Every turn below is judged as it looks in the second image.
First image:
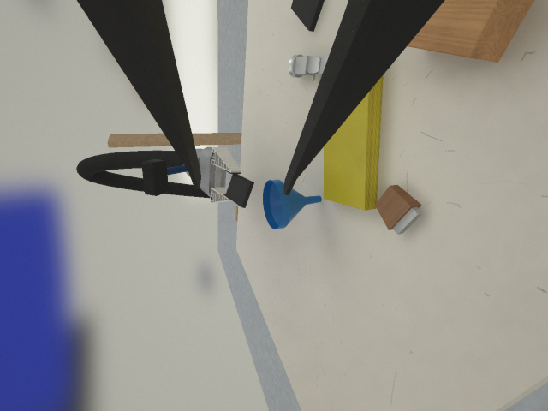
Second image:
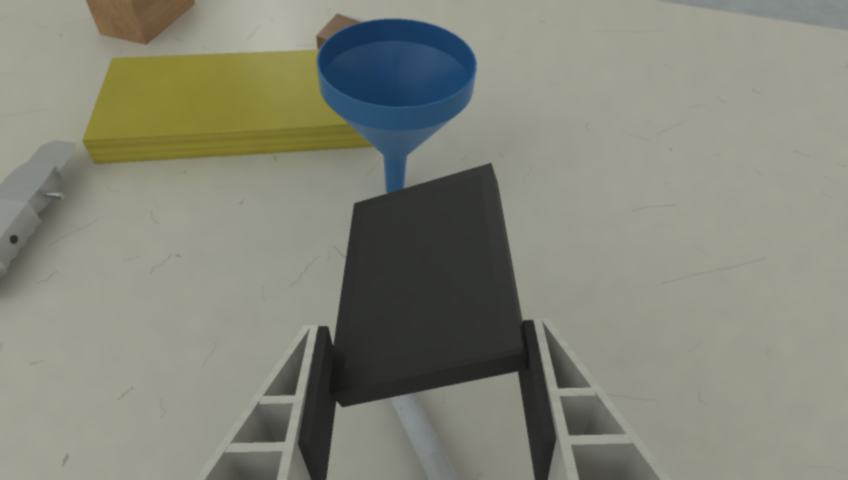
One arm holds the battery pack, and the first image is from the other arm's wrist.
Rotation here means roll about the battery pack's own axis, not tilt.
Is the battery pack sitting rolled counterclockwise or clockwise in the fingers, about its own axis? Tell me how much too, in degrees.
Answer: 16.9° counterclockwise
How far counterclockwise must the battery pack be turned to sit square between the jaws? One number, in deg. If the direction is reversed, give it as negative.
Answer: -16.9
